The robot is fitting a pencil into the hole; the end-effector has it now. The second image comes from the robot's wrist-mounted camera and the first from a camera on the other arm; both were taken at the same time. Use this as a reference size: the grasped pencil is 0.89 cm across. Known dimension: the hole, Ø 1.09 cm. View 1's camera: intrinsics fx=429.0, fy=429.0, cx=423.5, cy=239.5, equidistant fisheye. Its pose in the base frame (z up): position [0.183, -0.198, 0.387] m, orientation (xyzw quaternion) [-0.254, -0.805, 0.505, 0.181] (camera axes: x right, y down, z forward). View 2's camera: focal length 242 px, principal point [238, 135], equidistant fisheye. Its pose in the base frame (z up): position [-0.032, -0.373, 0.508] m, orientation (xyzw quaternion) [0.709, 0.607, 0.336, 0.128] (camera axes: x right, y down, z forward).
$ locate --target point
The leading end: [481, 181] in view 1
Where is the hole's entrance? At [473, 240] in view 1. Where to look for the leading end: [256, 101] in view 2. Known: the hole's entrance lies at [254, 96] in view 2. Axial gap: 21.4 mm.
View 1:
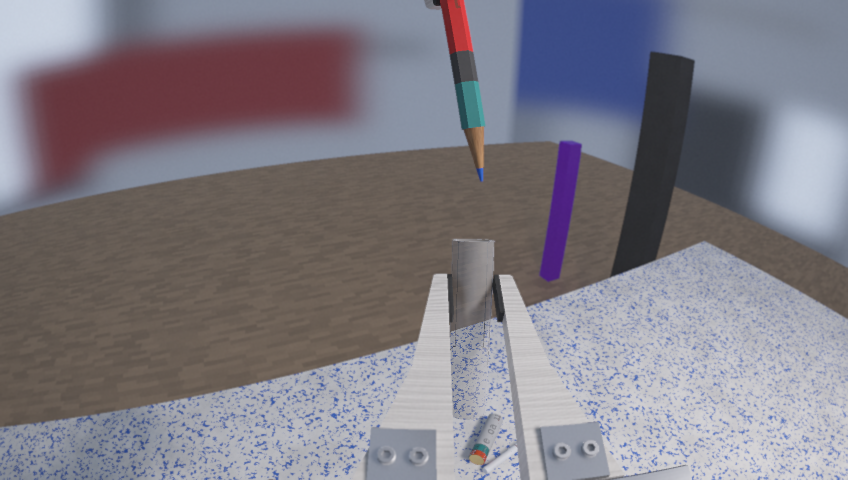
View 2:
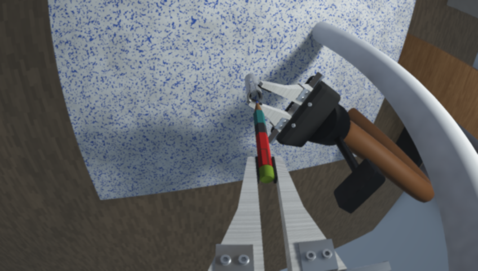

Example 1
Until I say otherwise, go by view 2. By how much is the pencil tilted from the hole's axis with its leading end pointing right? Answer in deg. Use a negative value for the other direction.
3

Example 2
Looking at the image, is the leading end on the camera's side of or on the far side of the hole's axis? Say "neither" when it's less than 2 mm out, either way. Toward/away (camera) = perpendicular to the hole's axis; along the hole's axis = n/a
Camera's side

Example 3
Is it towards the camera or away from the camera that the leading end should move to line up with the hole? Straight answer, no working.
Away

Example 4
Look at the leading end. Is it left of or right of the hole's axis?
Right

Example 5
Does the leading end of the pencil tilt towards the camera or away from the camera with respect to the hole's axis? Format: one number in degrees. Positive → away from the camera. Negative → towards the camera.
-11
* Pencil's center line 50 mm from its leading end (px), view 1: [460, 48]
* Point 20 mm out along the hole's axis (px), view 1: [474, 184]
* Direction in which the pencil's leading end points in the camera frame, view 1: [0.15, 0.97, 0.18]
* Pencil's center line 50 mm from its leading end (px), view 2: [261, 138]
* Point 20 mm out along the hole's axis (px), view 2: [256, 104]
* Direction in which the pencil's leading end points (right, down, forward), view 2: [-0.01, -0.63, 0.77]
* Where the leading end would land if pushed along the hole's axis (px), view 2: [254, 93]
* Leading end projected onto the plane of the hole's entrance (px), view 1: [480, 240]

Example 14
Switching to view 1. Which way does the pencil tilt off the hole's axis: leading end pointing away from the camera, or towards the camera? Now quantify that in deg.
Away, 8°

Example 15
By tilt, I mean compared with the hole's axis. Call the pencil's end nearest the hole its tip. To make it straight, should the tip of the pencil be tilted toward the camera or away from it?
The tip should be tilted 8° toward the camera.
